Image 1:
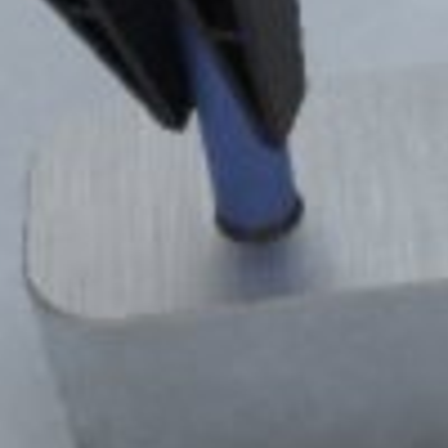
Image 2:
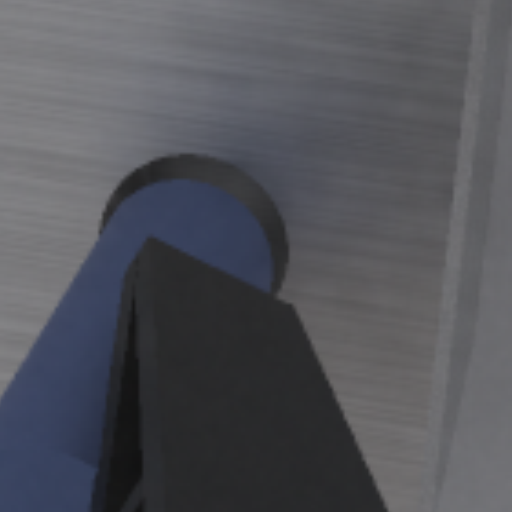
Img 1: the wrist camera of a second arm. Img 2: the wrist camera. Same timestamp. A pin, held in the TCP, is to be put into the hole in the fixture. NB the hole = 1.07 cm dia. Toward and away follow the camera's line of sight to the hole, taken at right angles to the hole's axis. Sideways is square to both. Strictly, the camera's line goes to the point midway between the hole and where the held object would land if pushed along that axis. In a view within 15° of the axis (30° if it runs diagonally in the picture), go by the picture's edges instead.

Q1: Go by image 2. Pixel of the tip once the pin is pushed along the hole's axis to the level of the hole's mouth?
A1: (193, 247)
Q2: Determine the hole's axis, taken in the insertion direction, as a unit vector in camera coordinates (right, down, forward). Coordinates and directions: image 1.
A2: [0.08, 0.70, 0.71]
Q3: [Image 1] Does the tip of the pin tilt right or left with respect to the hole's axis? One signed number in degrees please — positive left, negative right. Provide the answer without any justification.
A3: 0
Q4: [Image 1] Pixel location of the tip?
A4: (255, 197)
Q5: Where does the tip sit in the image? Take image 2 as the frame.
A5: (185, 263)
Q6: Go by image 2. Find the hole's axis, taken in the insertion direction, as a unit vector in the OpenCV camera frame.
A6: [0.21, -0.19, 0.96]
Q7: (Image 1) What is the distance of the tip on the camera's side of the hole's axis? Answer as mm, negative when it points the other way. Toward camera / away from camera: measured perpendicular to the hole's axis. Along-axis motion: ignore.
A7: 0.0
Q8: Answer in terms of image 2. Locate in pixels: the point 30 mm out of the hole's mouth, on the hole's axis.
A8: (72, 481)
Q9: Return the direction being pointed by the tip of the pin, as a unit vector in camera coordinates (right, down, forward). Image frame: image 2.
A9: [0.21, -0.19, 0.96]
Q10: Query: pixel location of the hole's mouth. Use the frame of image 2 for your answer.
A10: (193, 246)
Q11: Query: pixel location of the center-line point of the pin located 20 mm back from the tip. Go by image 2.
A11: (108, 413)
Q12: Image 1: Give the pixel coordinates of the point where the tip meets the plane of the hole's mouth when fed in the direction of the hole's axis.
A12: (258, 211)
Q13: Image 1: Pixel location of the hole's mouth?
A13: (259, 211)
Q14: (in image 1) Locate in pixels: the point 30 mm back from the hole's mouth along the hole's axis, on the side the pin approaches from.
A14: (223, 22)
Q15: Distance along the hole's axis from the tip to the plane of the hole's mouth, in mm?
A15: 2.4 mm
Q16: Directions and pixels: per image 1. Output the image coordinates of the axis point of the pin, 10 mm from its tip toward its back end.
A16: (244, 137)
